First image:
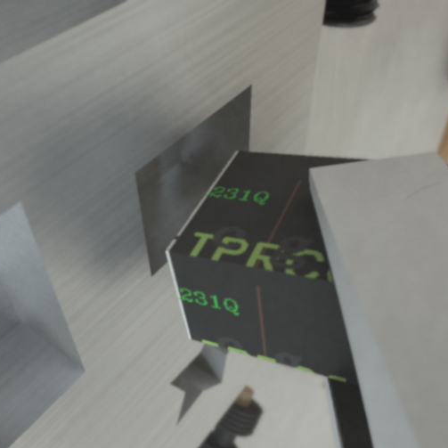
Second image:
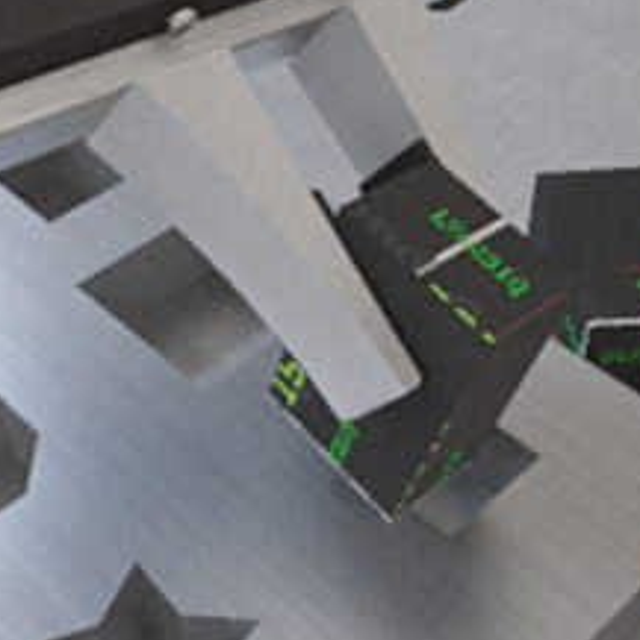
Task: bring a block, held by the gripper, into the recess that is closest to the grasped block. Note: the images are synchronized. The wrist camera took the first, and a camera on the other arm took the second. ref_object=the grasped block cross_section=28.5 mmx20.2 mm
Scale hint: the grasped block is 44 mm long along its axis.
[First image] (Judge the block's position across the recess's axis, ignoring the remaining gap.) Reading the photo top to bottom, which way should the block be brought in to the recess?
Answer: Toward the top
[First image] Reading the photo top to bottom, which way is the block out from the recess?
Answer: Toward the bottom
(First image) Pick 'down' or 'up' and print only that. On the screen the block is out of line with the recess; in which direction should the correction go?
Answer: up
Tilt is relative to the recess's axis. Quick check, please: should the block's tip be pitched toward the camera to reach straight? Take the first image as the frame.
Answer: No
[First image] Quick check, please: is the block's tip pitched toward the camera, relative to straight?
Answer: Yes
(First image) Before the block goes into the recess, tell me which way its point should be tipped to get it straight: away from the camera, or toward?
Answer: Away
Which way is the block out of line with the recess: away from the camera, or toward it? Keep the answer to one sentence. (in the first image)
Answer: It is out of line away from the camera.
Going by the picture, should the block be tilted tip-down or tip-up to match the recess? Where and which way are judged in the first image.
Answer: tip-up
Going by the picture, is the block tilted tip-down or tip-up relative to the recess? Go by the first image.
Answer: tip-down
